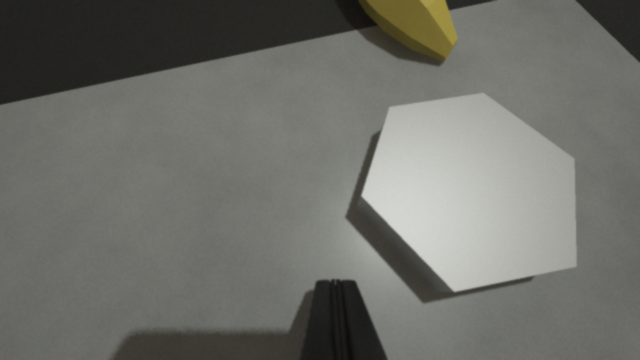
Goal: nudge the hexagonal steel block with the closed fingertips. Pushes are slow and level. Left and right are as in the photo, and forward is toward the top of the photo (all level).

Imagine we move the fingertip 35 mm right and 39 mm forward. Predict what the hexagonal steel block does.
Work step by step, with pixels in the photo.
The push goes from (335, 285) to (432, 166).
In the photo, it goes mostly up.
The center of mass is at (460, 185). Projected to the push's height, it's at (463, 182).
The push's line passes left of the center of mass.
Pushing up, left of the center of mass, turns it clockwise.
Answer: It slides, and turns clockwise by about 15° (seen from above).

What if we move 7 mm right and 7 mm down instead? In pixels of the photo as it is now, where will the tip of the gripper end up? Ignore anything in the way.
(357, 286)
